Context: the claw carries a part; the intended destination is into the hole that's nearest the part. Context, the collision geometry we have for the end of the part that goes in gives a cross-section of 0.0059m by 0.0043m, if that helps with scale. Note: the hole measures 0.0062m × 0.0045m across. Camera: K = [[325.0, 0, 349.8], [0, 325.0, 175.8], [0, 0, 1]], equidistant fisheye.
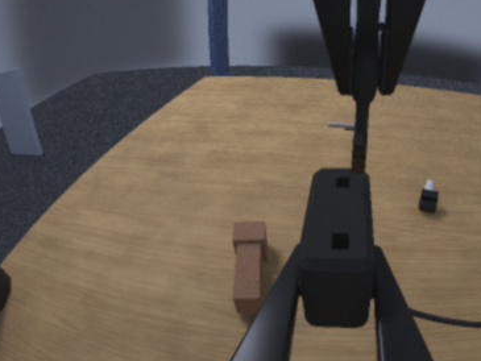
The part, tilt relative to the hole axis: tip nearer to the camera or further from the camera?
Further
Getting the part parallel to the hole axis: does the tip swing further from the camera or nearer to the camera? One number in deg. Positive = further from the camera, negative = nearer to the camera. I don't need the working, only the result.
-1.7
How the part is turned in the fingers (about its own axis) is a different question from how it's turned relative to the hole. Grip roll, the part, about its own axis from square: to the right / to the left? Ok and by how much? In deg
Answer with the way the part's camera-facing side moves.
Hard to tell from this view: probably between 19.0° left and 12.0° right. A closer look or another angle would help.
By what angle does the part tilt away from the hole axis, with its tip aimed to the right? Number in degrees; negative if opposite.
-1.2
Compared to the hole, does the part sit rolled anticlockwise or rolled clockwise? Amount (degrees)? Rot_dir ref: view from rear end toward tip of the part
Unclear from this view: somewhere between 14.0° clockwise and 17.0° anticlockwise. A closer look or another angle would help.
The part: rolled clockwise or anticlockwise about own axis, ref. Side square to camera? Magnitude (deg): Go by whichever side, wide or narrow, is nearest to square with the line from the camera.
Hard to tell from this view: probably between 29.0° clockwise and 2.0° anticlockwise. I'd look again from closer, or from another side.
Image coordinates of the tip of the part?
[358, 168]
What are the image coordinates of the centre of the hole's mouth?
[343, 182]
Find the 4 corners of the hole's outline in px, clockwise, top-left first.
[336, 177], [350, 177], [350, 187], [335, 187]
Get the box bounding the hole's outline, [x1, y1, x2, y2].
[335, 177, 350, 187]
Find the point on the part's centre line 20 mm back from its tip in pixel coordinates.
[362, 108]
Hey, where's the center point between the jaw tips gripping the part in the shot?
[365, 93]
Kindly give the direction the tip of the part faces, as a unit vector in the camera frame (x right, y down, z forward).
[-0.04, 0.83, 0.56]
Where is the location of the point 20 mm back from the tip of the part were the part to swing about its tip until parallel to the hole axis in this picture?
[361, 107]
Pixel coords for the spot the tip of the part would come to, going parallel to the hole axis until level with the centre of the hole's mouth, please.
[357, 184]
